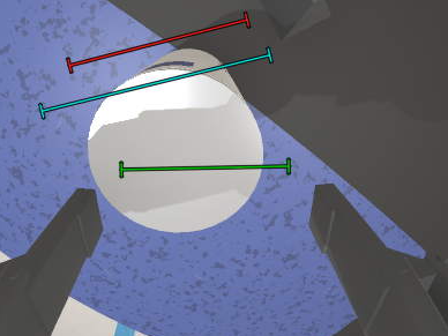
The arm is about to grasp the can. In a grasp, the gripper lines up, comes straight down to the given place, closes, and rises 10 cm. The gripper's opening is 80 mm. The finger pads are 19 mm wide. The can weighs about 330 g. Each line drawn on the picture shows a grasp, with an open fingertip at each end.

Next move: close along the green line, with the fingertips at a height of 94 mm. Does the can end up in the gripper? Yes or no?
No
